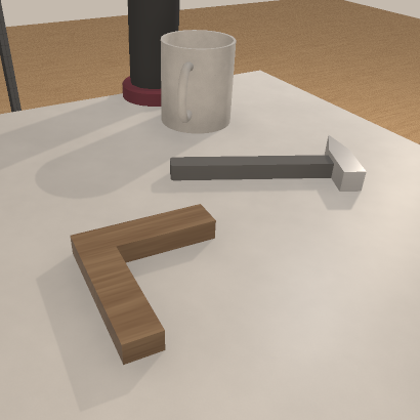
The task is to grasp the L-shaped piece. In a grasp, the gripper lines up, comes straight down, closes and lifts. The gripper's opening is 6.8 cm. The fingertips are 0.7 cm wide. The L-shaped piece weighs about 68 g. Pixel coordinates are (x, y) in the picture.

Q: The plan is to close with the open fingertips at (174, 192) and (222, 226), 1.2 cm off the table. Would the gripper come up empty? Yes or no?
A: Yes
